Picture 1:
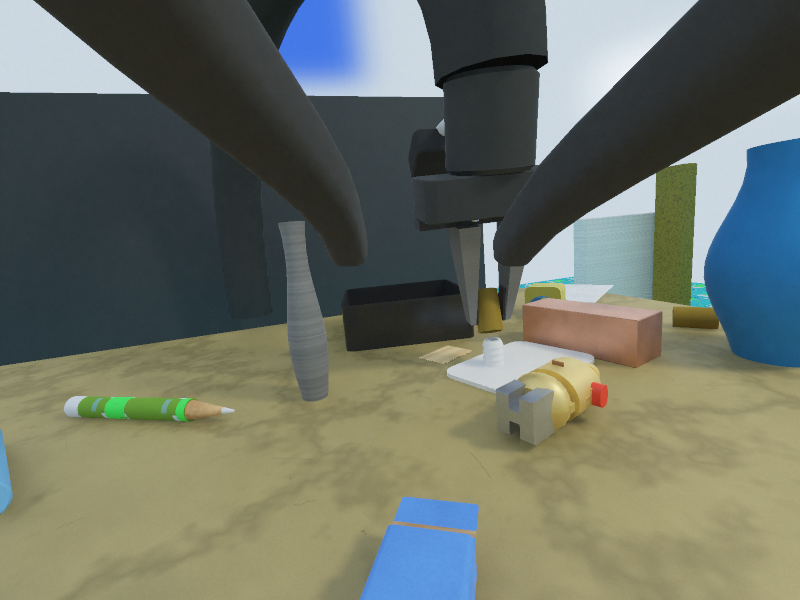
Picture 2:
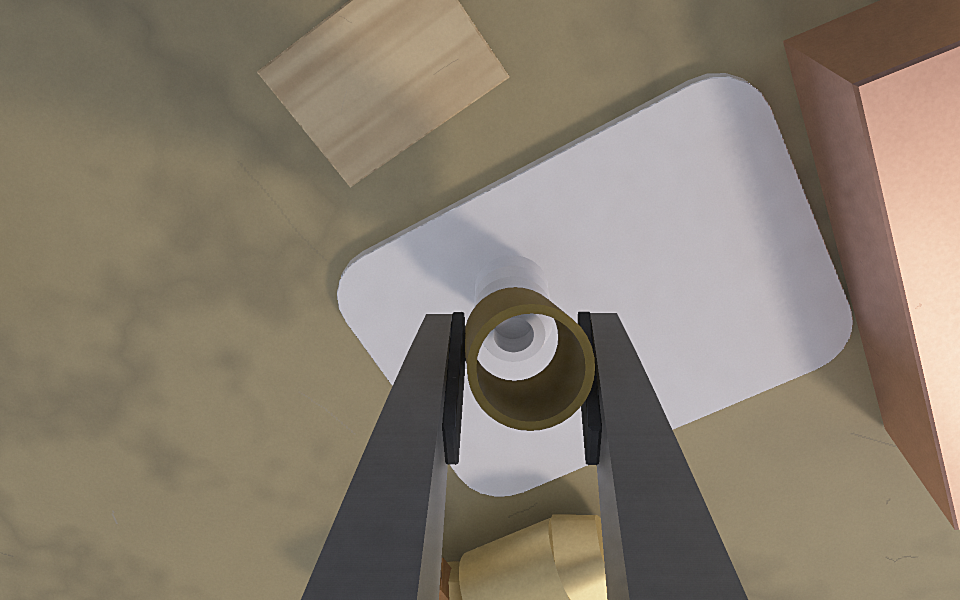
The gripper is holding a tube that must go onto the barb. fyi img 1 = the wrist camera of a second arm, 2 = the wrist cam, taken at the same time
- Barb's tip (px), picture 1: x=492, y=339
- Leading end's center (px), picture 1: x=490, y=331
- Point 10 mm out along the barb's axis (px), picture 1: x=491, y=326
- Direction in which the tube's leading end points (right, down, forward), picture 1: [0.10, 0.97, -0.22]
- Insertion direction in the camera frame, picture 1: [0.09, 0.98, 0.18]
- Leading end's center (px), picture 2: x=514, y=337
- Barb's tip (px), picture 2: x=513, y=335
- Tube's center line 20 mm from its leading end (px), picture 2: x=524, y=355
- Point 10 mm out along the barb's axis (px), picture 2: x=515, y=363
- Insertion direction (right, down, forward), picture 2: [0.01, -0.47, 0.88]
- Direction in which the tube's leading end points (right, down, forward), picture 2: [-0.03, -0.09, 1.00]
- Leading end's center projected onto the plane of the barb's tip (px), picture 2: x=514, y=323
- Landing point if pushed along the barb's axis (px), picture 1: x=491, y=338
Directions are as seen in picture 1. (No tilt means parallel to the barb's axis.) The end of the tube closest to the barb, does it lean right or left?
It leans right.
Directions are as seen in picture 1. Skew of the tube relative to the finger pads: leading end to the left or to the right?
Left
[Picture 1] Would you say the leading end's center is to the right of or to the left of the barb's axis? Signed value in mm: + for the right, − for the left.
-0.9
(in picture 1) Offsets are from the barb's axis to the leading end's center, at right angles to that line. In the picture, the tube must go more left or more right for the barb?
More right
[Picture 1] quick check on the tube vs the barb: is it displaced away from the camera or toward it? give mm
away from the camera, 2.3 mm
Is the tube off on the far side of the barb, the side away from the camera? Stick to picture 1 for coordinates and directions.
Yes
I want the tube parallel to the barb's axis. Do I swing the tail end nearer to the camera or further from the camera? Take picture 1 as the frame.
Nearer
